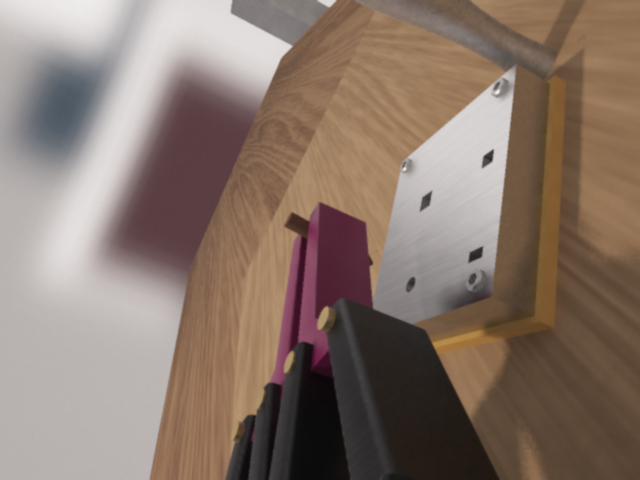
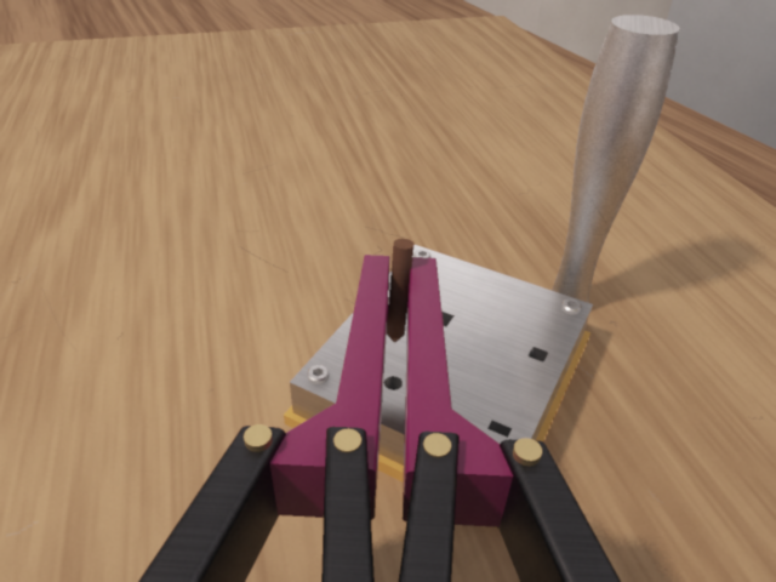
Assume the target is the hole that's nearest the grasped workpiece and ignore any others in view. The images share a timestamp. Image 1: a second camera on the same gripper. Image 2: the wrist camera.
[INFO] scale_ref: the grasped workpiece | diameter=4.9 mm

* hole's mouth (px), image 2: [393, 383]
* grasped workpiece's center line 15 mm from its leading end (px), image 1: [329, 241]
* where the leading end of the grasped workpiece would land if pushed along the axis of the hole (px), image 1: [409, 279]
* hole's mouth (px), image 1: [410, 284]
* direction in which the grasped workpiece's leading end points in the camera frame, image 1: [0.86, 0.46, 0.21]
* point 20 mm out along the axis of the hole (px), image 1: [353, 260]
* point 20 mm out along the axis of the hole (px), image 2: [396, 328]
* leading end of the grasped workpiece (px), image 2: [394, 341]
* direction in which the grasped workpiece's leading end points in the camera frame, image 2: [-0.07, 0.82, 0.57]
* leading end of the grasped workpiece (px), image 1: [372, 264]
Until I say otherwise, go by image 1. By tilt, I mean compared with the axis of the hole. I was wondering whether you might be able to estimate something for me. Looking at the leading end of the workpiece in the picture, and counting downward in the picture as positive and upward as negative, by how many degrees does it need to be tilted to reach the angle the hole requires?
-5°
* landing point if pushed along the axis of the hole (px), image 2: [392, 376]
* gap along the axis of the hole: 13.3 mm
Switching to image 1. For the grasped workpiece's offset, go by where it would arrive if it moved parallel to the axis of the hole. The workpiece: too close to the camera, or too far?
Too far
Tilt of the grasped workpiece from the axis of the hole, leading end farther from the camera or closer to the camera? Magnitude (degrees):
3° closer
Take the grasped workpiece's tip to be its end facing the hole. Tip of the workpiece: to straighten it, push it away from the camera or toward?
Away
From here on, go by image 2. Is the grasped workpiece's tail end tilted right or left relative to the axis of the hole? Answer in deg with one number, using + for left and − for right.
-2
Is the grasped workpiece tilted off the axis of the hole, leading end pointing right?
no
